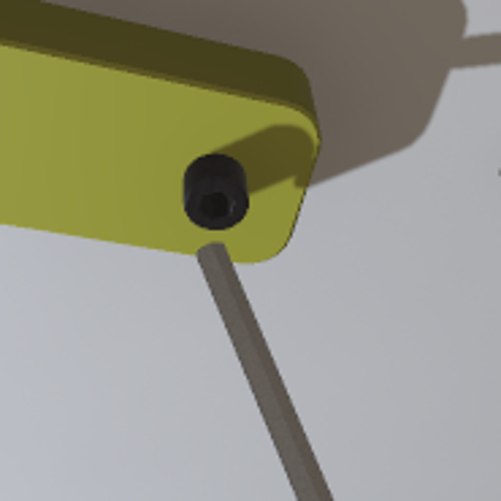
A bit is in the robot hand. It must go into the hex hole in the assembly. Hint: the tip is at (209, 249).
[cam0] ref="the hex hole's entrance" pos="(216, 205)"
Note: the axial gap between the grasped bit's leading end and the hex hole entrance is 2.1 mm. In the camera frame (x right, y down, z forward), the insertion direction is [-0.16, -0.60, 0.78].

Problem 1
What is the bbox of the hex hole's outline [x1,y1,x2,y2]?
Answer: [200, 192, 232, 219]
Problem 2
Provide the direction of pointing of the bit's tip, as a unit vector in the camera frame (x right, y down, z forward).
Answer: [-0.41, -0.84, 0.35]
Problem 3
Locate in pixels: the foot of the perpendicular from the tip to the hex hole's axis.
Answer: (217, 215)
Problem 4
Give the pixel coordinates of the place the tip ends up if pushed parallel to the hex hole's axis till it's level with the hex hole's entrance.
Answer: (209, 239)
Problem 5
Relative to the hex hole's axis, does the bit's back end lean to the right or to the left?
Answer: Right
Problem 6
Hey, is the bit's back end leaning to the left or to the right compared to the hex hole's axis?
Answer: Right
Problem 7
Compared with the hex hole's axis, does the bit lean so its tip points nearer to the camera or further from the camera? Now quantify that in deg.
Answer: Nearer, 27°
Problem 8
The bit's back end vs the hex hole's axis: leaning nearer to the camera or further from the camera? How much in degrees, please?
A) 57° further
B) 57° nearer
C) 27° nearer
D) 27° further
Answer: D
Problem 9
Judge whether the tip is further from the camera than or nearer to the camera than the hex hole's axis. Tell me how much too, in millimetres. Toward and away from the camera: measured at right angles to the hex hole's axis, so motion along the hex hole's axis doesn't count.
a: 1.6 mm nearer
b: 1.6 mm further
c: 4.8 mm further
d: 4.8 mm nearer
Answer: c
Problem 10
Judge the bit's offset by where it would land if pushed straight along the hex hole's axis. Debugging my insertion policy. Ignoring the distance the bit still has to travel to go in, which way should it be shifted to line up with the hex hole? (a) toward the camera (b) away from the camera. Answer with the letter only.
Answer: a
